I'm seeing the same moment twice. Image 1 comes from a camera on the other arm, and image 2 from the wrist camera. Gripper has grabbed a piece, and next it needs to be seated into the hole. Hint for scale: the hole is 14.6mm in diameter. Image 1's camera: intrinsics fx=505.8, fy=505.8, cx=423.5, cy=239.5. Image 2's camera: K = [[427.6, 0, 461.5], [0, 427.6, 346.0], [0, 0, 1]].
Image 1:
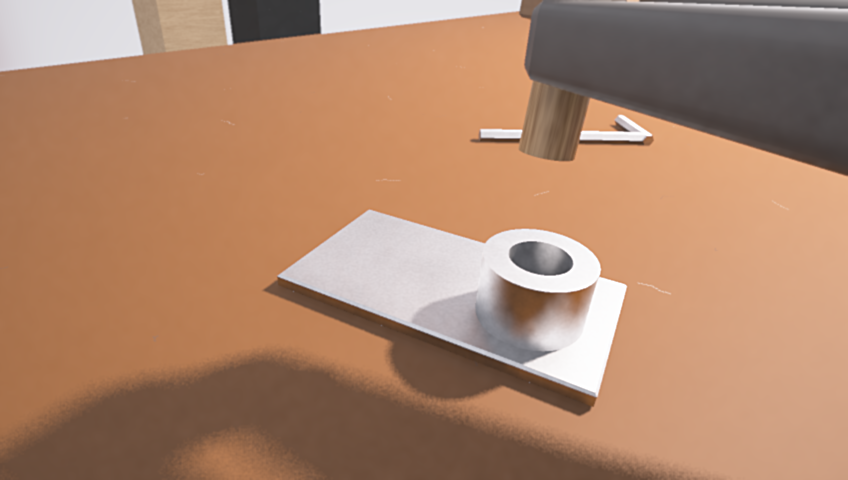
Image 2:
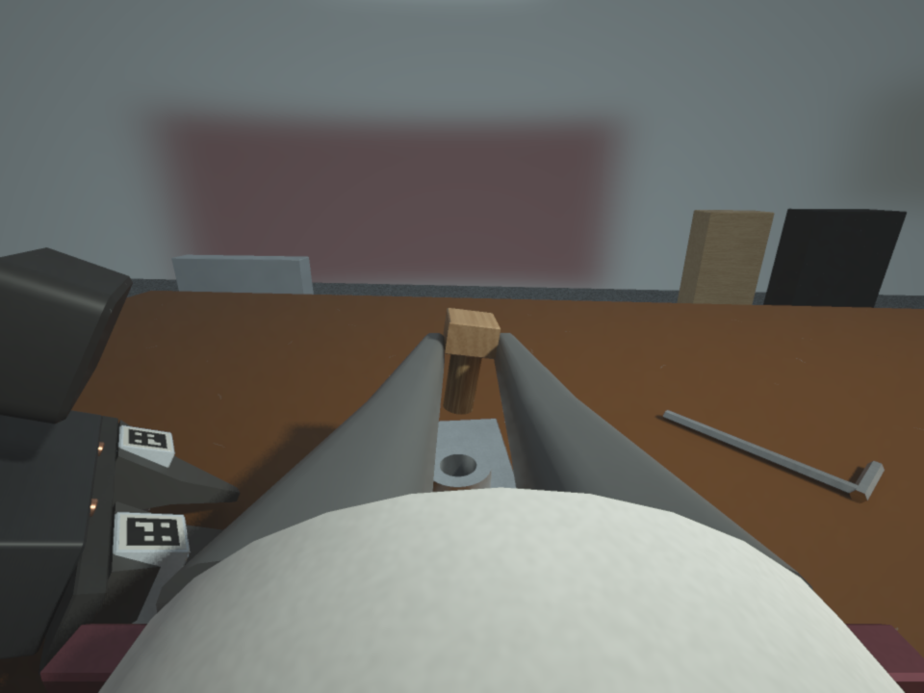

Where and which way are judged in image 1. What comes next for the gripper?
Tilt the piece's tail end 2 degrees left and 8 degrees toward the camera, pivoting on its tip. Shift the piece 3 mm right. Then slide it straight in.
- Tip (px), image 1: (546, 153)
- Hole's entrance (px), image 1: (540, 257)
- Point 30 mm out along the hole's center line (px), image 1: (567, 128)
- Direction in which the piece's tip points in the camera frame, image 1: [-0.14, 0.91, 0.39]
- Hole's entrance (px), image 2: (458, 465)
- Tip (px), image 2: (457, 406)
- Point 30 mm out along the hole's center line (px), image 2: (457, 396)
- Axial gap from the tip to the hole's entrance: 24 mm
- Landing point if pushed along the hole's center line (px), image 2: (458, 460)
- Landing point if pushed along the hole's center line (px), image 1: (527, 253)
